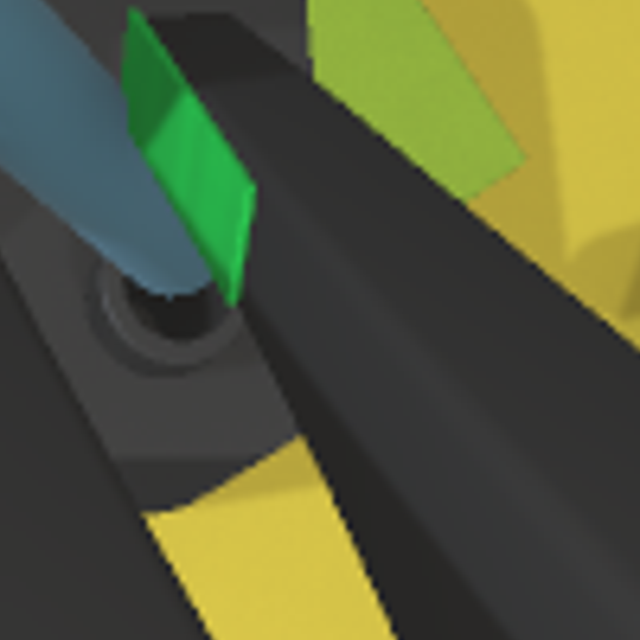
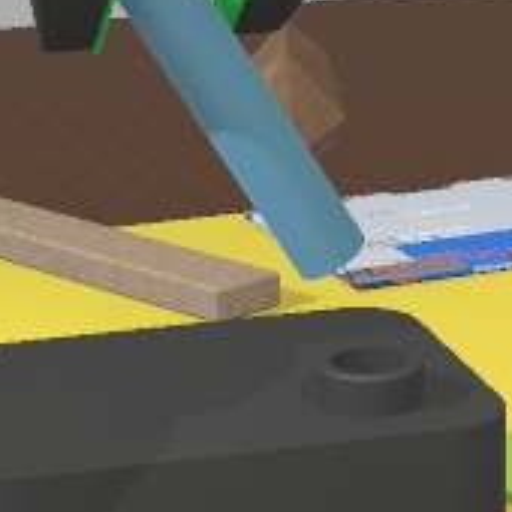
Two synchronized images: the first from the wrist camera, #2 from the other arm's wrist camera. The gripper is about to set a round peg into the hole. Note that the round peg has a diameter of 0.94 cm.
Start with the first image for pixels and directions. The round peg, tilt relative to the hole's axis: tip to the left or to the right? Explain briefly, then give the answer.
Tip at (176,237)
30 mm back along its center line: (72,136)
If it were straight, that would be at (303,105)
The difference has a component of 213.0 px to the left
At about 13.85 px/mm, that's 213.0 / 13.85 = 15.4 mm
Its back end leans asin(15.4 / 30) = 31° that way, so its tip points to the right
Answer: Right
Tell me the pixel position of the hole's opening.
(179,283)
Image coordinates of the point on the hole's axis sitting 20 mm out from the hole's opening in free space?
(255,211)
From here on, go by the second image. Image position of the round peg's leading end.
(332,255)
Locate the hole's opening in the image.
(369,359)
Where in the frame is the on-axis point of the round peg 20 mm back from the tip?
(249,128)
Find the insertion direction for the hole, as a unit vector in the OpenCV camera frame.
[0.04, 0.94, 0.33]
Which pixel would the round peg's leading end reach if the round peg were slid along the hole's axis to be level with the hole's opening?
(334,364)
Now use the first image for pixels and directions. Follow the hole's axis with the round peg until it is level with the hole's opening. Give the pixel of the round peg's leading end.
(127,287)
